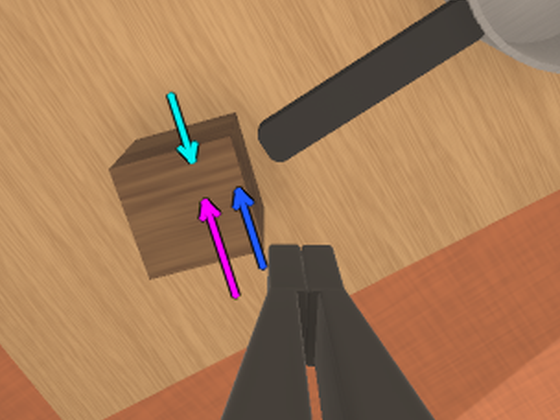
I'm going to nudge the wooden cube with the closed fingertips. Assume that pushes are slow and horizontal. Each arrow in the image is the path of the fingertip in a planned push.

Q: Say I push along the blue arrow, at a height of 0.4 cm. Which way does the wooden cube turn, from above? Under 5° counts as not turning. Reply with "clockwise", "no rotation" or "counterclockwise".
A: counterclockwise
